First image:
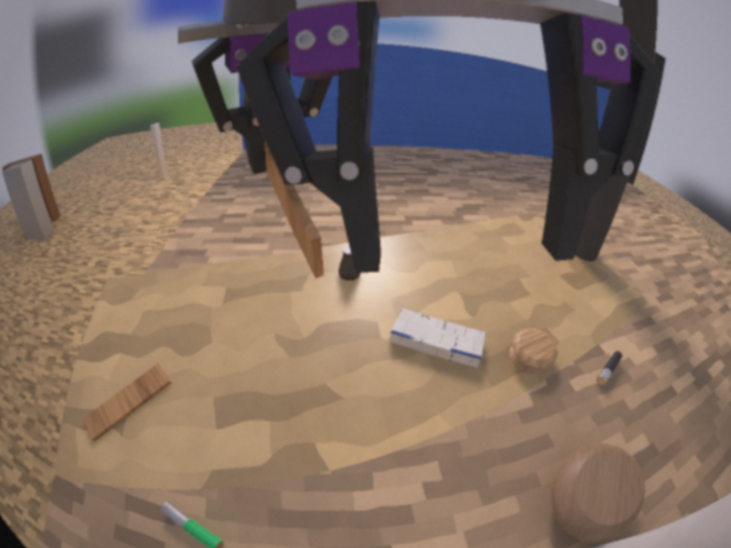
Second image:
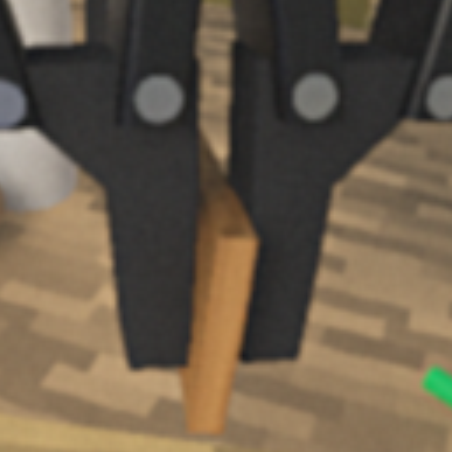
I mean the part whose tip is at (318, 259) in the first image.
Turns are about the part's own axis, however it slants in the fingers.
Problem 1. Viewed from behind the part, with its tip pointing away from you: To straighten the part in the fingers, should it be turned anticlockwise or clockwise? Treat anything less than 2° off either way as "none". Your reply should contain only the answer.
anticlockwise
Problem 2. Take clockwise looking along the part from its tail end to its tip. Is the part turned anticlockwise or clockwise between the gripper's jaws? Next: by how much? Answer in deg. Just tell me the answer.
5° clockwise
